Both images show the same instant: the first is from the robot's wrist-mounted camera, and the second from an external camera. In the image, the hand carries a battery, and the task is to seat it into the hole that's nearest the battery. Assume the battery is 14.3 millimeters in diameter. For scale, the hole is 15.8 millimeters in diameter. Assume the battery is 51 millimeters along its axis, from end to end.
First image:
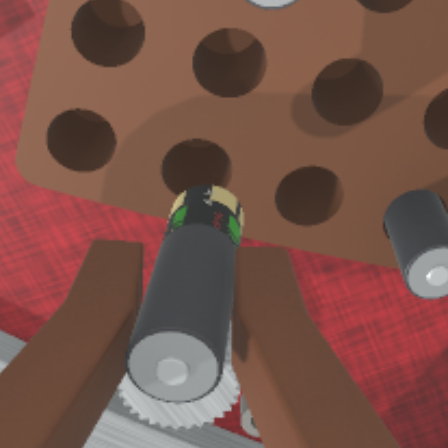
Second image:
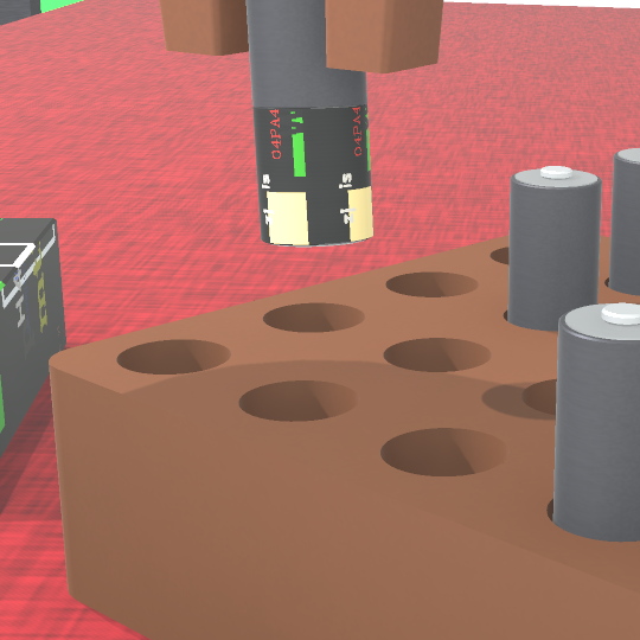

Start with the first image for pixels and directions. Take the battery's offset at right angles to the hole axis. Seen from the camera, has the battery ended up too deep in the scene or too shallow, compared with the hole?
Too shallow

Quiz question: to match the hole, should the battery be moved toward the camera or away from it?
Away from it

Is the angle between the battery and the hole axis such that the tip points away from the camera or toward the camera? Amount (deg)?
4.4 degrees away

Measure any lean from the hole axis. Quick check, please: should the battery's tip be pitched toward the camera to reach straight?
Yes

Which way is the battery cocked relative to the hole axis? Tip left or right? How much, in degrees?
5.0 degrees right

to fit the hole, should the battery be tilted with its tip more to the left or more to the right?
left
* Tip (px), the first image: (207, 216)
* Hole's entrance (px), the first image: (196, 170)
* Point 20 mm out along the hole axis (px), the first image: (194, 216)
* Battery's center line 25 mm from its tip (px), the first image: (193, 281)
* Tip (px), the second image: (317, 239)
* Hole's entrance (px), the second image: (299, 400)
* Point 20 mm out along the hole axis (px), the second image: (295, 254)
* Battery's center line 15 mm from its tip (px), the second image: (311, 122)
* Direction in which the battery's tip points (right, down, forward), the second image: [0.01, 0.98, 0.21]
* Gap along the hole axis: 22.1 mm
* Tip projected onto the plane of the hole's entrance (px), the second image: (321, 400)
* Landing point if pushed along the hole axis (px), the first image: (208, 165)
